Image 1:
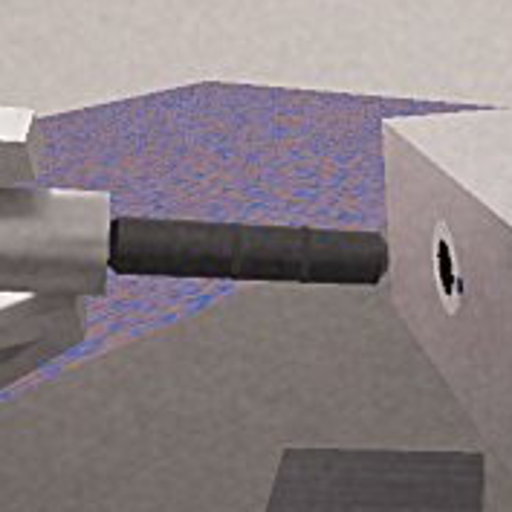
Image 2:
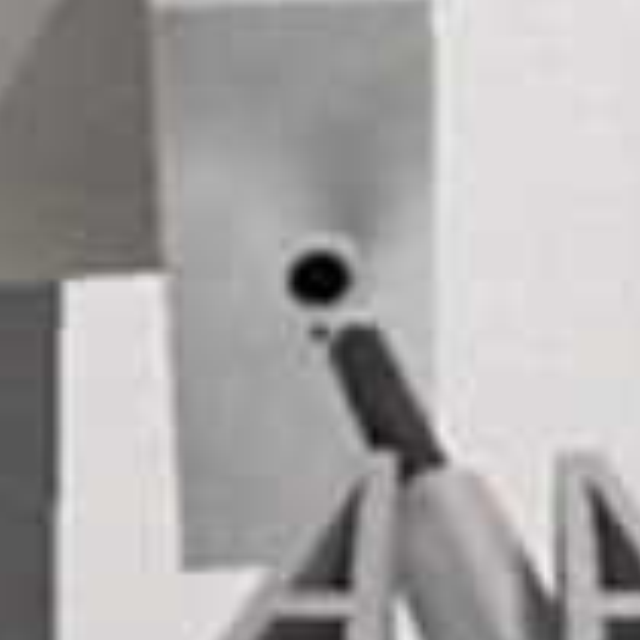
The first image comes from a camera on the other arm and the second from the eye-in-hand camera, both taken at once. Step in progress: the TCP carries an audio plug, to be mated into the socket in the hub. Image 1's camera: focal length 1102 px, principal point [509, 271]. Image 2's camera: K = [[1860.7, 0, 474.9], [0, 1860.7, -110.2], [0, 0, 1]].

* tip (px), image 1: [384, 258]
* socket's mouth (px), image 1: [445, 267]
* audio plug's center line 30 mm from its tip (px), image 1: [107, 244]
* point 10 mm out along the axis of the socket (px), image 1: [364, 278]
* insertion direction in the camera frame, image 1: [0.94, -0.13, 0.30]
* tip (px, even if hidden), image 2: [355, 344]
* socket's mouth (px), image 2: [318, 279]
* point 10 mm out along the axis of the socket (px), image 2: [323, 330]
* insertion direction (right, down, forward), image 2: [-0.13, -0.31, 0.94]
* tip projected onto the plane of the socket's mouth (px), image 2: [350, 303]
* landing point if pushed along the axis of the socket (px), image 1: [451, 250]

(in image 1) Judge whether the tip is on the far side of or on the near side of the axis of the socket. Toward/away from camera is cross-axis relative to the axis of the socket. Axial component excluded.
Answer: near side

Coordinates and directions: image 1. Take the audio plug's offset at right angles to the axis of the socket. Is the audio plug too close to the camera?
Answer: Yes.

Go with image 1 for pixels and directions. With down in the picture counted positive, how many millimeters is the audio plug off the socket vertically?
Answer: -2.0 mm

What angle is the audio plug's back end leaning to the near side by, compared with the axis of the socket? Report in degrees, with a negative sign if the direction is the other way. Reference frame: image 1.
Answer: 3.5

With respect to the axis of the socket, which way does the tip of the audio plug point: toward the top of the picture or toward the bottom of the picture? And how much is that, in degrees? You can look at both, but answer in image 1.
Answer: down, 9.8°

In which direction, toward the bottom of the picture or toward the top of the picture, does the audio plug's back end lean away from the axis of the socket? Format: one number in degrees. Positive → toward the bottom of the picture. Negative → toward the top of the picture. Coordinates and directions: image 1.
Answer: -9.8

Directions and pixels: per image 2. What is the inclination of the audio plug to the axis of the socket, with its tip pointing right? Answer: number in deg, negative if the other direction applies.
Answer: -10.4

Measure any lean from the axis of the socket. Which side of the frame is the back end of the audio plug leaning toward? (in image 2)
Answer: Right
